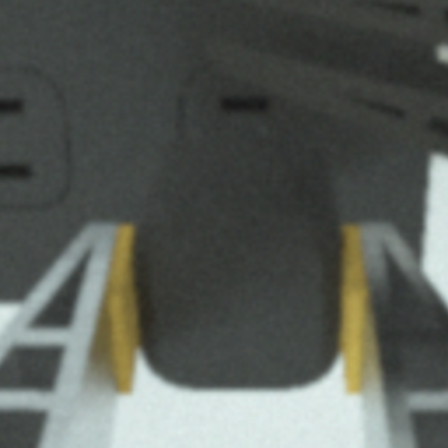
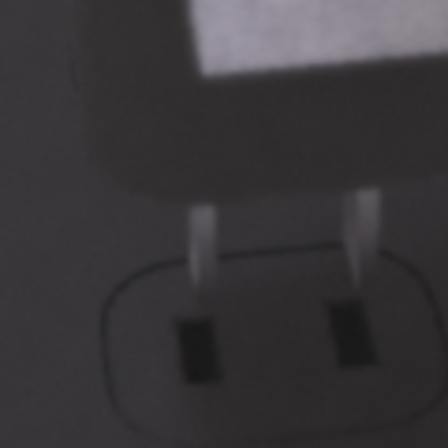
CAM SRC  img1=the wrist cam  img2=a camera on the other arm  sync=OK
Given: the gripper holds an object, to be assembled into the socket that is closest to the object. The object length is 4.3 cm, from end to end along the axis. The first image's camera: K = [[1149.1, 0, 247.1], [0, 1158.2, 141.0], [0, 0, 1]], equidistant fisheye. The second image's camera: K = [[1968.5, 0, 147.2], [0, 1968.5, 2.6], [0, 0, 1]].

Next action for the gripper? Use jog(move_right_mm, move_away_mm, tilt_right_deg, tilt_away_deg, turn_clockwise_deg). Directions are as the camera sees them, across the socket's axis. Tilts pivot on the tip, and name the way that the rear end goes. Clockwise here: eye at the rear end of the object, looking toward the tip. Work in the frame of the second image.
jog(-0.8, -0.1, 0, 0, 0)
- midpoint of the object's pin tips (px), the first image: [244, 155]
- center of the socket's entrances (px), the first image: [245, 138]
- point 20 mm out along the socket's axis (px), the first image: [243, 201]
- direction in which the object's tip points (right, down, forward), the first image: [0.02, -0.49, 0.87]
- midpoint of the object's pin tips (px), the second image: [282, 274]
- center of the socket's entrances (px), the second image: [274, 340]
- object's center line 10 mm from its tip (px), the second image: [280, 177]
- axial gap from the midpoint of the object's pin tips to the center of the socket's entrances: 7.1 mm
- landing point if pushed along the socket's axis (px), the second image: [283, 339]
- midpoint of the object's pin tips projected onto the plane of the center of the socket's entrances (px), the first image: [245, 134]
